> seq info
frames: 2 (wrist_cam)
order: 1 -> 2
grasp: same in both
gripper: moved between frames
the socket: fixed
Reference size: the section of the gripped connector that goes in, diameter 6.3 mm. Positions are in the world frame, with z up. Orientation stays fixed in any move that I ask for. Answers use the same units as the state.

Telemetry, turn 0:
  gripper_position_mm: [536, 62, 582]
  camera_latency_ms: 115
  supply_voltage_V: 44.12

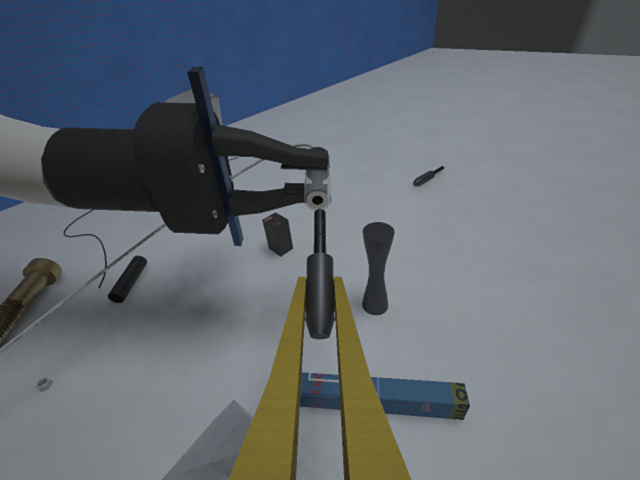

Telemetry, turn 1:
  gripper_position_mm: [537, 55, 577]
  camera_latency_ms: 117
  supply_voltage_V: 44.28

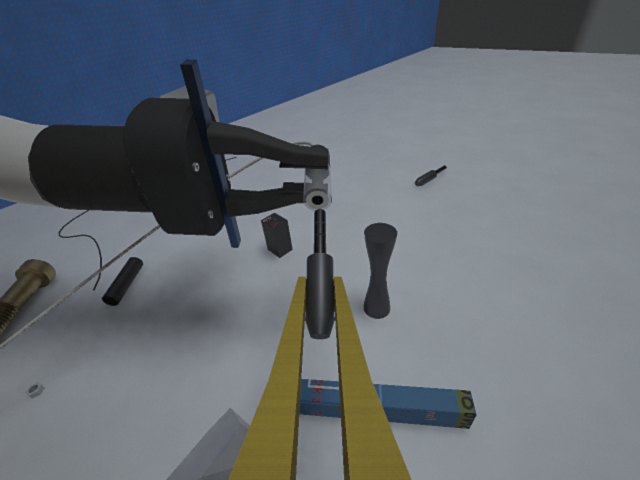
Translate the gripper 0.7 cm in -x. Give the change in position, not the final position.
[-7, 0, 0]

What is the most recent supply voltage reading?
44.28 V

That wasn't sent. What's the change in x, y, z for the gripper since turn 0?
[1, -7, -5]
